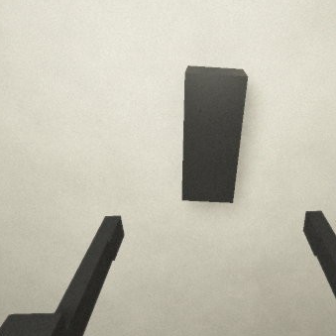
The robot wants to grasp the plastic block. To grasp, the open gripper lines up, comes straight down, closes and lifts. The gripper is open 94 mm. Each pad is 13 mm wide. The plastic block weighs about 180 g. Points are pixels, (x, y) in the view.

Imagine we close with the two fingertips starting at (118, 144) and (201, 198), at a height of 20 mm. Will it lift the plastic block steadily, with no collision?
No
